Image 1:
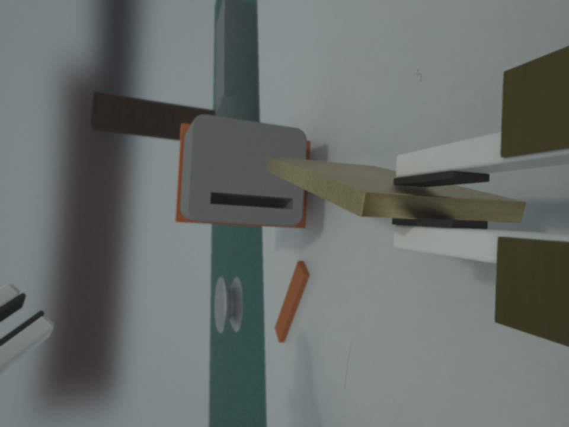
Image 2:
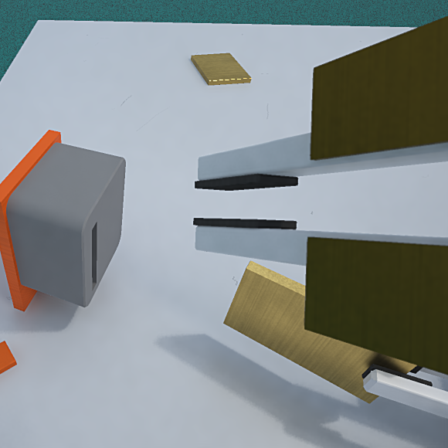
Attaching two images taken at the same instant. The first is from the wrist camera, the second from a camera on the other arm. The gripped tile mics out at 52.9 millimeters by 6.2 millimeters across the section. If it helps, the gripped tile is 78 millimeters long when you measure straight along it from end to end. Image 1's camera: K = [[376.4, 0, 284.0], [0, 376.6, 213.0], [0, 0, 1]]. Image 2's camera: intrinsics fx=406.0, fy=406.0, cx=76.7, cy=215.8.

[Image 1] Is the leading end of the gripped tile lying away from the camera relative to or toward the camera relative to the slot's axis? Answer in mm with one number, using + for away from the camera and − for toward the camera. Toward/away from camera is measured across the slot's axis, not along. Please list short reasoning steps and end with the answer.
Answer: Image 1: leading end at (323, 168), slot at (253, 201)
Image 2: leading end at (235, 294), slot at (94, 258)
Let g be the gap along the axis, d the offset away from image 1's camera, and s the offset downward in image 1
s ≈ -11.6 mm
In image 1 it looks 32.2 mm out along the axis: 0.27 g + 0.96 d + 0.09 s = 32.2
In image 2 it looks 79.7 mm out along the axis: 0.97 g + 0.22 d - 0.1 s = 79.7
Solving: g = 78.1 mm, d = 12.7 mm
=> 12.7

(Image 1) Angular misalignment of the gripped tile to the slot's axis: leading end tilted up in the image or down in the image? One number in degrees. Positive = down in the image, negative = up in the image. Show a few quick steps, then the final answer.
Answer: Leading end at (323, 168)
50 mm back along its center line: (388, 189)
If it were straight, that would be at (392, 152)
The difference has a component of 35.2 px down in the image
At about 3.1 px/mm, that's 35.2 / 3.1 = 11.4 mm
Its tail end leans asin(11.4 / 50) = 13° that way, so its leading end points up in the image
=> -13

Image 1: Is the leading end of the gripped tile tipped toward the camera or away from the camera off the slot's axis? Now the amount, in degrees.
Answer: 3° away

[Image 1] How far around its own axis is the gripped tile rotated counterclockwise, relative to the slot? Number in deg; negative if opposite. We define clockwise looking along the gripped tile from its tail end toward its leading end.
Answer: 1
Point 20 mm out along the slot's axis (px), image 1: (262, 200)
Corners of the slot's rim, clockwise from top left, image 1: (210, 192), (293, 198), (292, 209), (210, 203)
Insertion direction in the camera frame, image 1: [-0.35, -0.01, 0.94]
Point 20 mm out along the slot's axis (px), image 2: (127, 269)
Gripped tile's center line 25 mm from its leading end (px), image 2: (282, 317)
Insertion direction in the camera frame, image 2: [-0.91, -0.26, 0.31]
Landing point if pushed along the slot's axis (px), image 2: (103, 252)
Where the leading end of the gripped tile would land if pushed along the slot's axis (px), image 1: (269, 180)

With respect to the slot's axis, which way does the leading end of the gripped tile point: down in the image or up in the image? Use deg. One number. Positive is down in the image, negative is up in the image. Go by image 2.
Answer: -11

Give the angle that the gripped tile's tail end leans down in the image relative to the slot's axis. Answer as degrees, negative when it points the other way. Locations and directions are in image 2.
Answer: 11

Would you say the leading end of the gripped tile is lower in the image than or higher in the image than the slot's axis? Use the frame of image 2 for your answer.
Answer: Higher

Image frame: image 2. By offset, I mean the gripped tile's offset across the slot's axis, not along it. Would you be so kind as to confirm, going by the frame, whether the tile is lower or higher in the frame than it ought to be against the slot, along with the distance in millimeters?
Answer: Higher, 4.9 mm
